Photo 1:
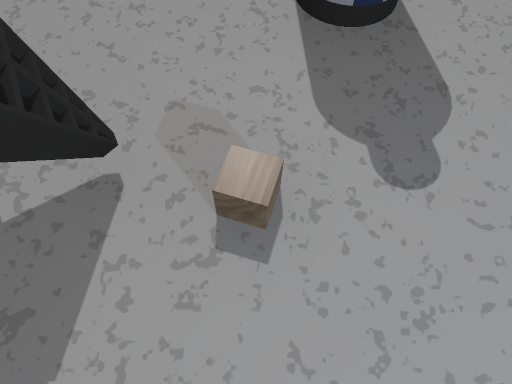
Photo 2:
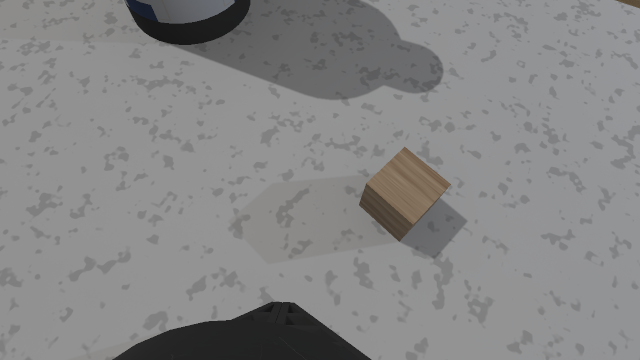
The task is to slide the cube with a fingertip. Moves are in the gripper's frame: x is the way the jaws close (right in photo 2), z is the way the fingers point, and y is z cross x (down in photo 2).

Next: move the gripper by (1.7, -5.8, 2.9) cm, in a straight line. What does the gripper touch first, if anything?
Nothing

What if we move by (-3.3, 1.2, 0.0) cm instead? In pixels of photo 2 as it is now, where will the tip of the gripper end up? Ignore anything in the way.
(189, 344)

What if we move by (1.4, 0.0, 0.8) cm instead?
(319, 307)

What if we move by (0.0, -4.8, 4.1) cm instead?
(293, 177)
